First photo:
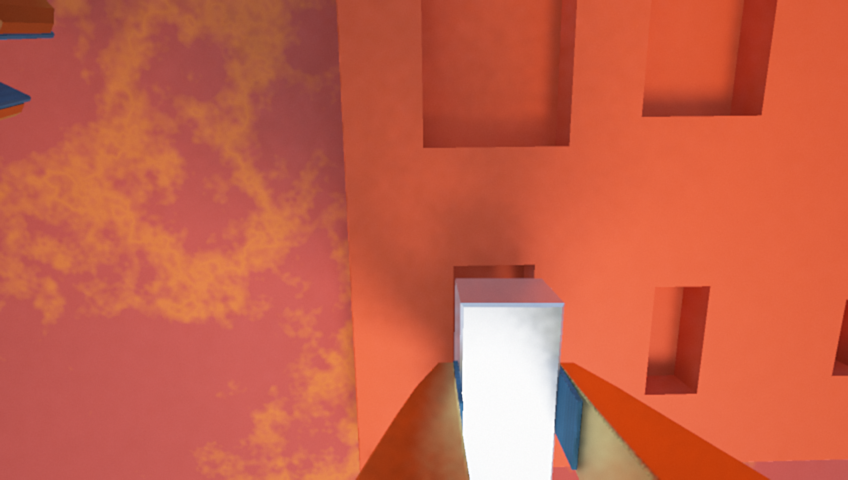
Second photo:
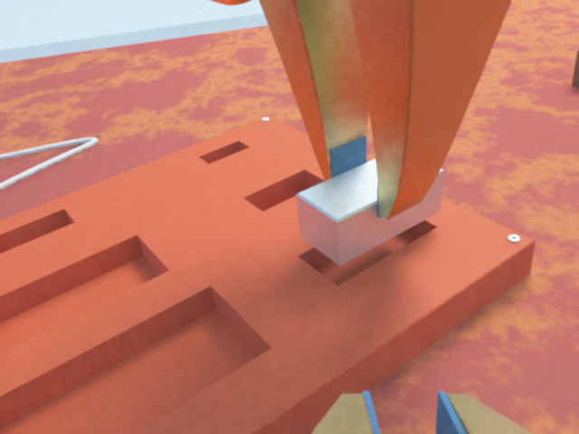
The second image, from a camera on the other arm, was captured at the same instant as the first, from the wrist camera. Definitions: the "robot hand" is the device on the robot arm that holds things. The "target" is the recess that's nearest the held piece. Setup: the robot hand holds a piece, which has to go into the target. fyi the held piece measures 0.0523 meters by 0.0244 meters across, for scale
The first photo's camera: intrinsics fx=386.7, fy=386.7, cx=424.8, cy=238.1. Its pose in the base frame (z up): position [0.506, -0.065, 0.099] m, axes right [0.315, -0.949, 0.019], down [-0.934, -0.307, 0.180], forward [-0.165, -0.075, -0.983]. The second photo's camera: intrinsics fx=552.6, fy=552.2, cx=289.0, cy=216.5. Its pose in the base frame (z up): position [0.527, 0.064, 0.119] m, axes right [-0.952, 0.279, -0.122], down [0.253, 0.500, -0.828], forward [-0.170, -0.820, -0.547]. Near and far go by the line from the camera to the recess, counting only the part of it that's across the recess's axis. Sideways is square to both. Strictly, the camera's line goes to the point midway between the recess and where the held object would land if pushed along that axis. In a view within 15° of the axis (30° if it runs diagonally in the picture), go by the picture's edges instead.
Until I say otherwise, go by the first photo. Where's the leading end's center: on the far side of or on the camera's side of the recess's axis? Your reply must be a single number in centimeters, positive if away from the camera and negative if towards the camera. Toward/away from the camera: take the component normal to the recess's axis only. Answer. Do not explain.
0.1
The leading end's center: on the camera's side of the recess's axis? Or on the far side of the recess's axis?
Far side
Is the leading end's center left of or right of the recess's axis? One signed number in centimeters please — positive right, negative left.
-0.1
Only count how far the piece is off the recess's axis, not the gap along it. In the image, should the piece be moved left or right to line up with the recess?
Right
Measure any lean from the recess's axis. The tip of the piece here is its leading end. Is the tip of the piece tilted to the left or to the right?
The tip is tilted to the right.
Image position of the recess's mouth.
[492, 345]
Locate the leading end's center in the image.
[495, 361]
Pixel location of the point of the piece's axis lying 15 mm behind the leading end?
[504, 391]
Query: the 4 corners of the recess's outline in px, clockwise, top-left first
[453, 265], [534, 264], [528, 419], [453, 421]
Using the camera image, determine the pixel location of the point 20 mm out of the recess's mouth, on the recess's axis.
[506, 379]
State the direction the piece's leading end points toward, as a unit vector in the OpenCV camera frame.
[0.01, -0.21, 0.98]
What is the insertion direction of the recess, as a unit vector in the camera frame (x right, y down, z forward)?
[-0.02, -0.18, 0.98]
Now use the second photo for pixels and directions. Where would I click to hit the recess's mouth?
[368, 241]
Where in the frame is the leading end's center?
[371, 225]
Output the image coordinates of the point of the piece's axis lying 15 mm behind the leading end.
[370, 192]
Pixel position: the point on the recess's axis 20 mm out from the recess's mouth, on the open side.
[366, 199]
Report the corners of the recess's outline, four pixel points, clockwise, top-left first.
[297, 256], [393, 204], [437, 226], [337, 286]
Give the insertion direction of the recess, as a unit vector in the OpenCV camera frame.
[0.12, 0.83, 0.55]
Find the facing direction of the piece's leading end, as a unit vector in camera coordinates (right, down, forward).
[0.09, 0.83, 0.56]
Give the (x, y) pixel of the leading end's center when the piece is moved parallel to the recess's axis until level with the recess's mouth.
[371, 240]
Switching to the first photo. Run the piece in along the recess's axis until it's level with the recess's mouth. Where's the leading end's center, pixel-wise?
[490, 349]
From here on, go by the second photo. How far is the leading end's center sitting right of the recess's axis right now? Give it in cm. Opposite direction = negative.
0.1
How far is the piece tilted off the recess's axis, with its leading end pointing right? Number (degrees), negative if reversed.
-2
